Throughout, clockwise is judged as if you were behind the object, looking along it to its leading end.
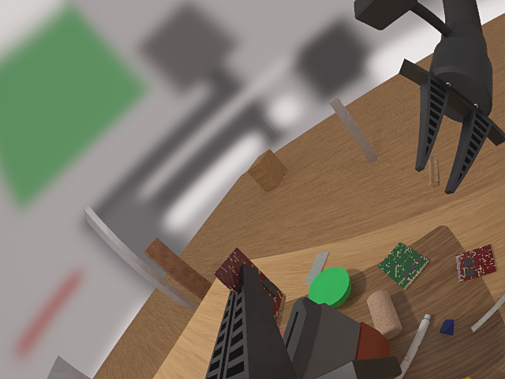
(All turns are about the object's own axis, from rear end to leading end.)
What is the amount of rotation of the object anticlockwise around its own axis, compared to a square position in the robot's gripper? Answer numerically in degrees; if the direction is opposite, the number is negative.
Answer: 7
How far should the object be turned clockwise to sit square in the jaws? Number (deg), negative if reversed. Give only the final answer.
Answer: 7
